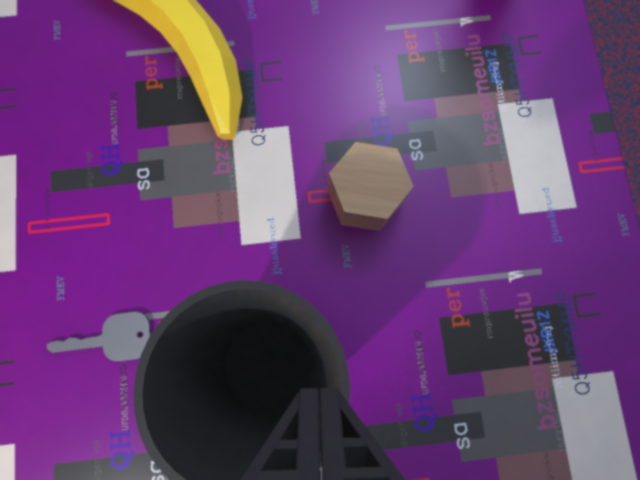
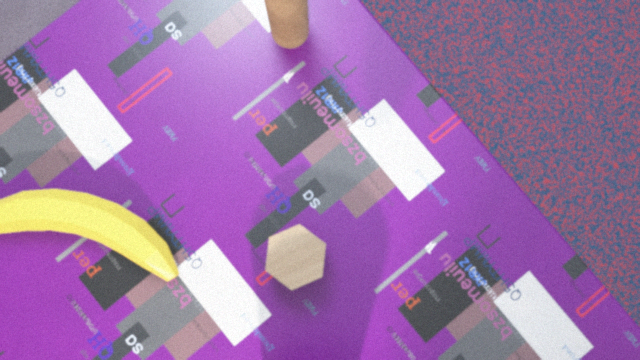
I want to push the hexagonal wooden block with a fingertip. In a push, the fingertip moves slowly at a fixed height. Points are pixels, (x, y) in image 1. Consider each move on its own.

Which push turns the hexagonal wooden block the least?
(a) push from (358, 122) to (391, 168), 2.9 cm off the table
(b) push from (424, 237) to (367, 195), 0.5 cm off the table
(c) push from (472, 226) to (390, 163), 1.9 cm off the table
(b)
